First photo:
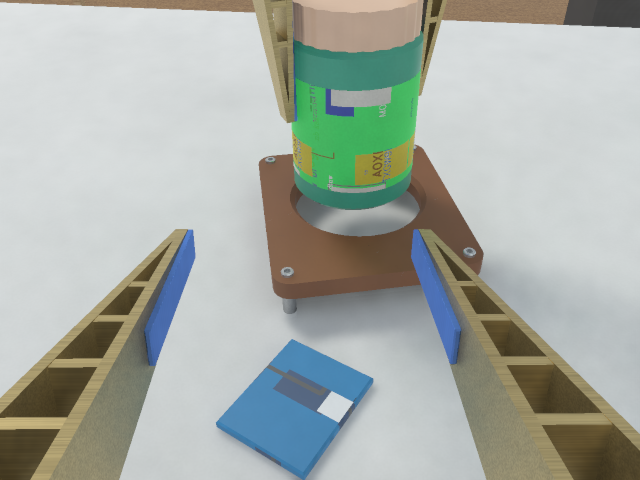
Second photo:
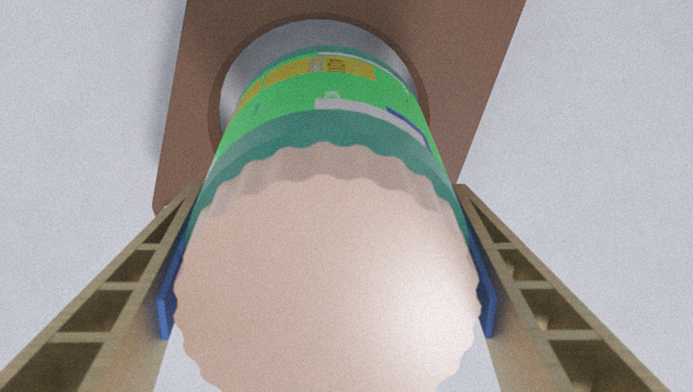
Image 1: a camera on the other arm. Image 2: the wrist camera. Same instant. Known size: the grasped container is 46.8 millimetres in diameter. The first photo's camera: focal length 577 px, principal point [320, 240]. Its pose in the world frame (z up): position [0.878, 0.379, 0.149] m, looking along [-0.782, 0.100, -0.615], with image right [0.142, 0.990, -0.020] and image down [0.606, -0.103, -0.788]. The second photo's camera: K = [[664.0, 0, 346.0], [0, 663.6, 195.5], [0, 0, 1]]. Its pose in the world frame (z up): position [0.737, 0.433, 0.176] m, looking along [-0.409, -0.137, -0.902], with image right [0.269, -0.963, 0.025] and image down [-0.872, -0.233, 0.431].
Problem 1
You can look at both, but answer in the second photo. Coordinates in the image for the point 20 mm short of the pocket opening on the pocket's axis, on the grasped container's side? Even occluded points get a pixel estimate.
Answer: [318, 155]

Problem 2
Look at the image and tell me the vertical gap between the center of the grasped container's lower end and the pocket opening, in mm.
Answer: 7 mm

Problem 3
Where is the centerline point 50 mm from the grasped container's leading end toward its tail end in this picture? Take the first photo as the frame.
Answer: [354, 58]

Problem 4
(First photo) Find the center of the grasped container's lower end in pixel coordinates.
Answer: [352, 179]

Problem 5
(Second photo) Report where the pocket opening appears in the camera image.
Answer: [319, 125]

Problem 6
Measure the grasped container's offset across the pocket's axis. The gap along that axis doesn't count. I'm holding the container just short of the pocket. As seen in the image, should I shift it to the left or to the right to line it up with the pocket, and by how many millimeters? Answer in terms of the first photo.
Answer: To the right, 2 mm

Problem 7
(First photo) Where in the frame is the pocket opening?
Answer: [357, 194]

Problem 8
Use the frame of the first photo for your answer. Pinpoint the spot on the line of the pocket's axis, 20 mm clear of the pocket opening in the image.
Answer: [358, 152]

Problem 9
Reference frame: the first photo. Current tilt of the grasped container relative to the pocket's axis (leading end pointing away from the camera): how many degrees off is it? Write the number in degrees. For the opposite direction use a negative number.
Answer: 0

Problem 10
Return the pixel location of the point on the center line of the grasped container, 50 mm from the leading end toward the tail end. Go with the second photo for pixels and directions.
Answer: [327, 239]

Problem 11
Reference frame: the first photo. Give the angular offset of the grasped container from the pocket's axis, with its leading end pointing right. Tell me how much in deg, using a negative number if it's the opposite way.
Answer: 0

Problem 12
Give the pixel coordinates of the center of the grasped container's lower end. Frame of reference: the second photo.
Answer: [328, 139]

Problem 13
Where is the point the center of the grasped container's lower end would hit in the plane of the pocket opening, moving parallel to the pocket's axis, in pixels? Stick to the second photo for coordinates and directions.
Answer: [328, 129]

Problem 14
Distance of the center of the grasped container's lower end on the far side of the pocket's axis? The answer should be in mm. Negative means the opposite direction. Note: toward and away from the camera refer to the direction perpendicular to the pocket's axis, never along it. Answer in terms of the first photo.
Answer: 0

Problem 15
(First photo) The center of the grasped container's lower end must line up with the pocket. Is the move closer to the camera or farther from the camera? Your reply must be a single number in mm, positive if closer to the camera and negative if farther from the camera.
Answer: 0

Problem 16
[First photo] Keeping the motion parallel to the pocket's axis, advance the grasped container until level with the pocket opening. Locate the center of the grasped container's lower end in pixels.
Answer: [352, 195]

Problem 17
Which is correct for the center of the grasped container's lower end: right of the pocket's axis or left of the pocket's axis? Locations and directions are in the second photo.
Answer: Right

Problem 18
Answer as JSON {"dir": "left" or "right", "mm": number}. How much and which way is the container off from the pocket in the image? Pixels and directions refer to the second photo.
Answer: {"dir": "right", "mm": 2}
